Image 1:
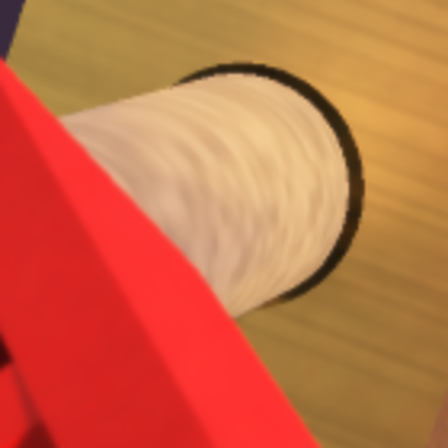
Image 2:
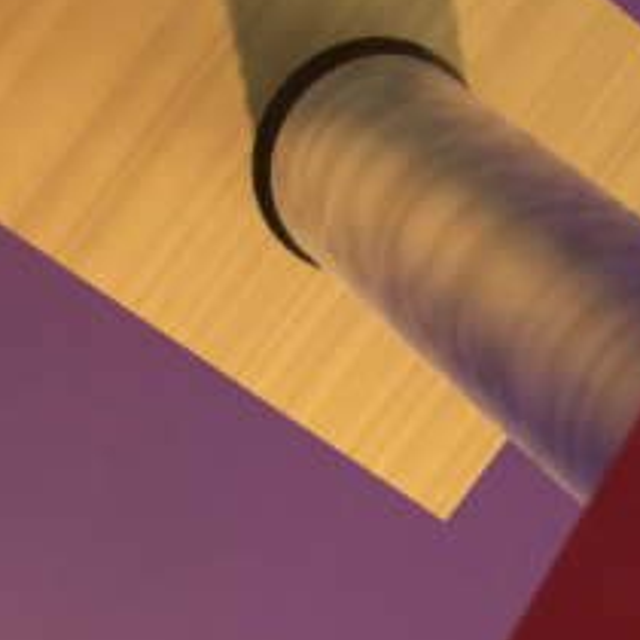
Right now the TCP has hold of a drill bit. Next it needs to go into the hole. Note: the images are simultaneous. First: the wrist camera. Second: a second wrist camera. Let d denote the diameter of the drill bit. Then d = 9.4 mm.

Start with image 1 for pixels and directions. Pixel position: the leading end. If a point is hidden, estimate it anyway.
(241, 186)

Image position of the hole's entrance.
(242, 186)

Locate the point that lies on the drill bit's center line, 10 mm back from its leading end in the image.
(176, 211)

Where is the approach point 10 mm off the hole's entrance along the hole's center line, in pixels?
(177, 211)

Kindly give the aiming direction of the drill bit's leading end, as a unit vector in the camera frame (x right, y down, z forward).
[0.34, -0.16, 0.92]

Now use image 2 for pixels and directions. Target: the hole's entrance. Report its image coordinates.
(369, 157)

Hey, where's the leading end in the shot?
(371, 159)

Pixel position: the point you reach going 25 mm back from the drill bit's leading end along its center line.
(626, 368)

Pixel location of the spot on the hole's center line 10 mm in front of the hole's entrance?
(463, 234)

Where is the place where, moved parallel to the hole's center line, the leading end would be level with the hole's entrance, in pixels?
(370, 157)

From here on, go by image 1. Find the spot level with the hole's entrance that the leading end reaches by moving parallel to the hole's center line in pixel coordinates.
(242, 186)

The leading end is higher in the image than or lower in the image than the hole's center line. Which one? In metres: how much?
0.000 m

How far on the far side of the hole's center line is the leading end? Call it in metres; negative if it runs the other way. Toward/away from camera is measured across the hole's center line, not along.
0.000
